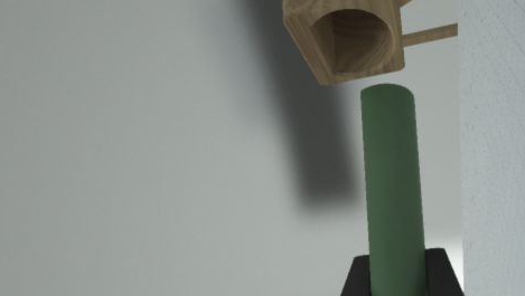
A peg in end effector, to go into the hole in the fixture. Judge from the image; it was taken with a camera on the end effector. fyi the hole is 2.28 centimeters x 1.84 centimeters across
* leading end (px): [383, 103]
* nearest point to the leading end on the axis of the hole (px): [351, 62]
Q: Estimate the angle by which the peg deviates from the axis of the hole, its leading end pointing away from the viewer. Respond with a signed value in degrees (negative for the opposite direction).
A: 0
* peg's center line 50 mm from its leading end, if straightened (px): [395, 253]
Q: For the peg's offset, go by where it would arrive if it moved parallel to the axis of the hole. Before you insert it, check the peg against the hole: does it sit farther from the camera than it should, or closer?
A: Farther
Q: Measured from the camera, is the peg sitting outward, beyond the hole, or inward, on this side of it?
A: Outward
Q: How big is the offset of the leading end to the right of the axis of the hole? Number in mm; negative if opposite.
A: 8.5
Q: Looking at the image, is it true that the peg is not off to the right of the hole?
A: No
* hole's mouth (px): [350, 47]
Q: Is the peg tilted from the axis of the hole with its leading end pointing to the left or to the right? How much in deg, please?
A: right, 1°
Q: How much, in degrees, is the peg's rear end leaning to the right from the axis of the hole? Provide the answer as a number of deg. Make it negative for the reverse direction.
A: -1
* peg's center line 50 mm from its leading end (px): [392, 253]
